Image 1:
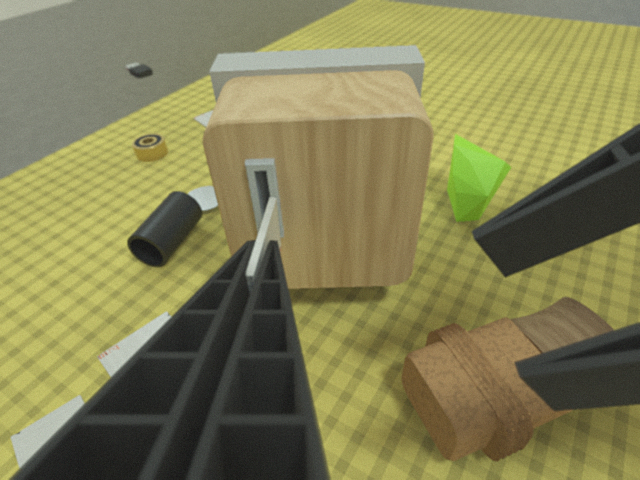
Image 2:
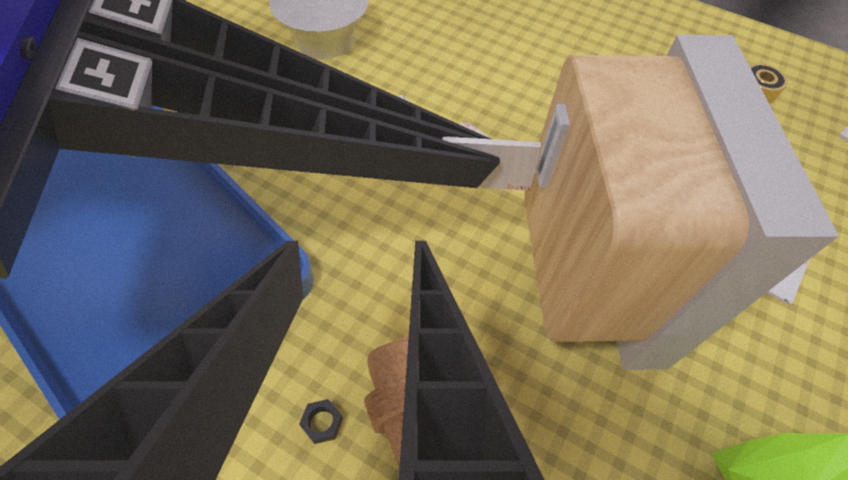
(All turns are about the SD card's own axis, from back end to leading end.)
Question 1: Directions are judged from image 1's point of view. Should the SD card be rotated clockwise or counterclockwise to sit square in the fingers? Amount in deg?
0 deg
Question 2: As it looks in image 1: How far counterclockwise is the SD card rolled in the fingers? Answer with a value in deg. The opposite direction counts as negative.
0
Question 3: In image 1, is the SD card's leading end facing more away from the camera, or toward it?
away
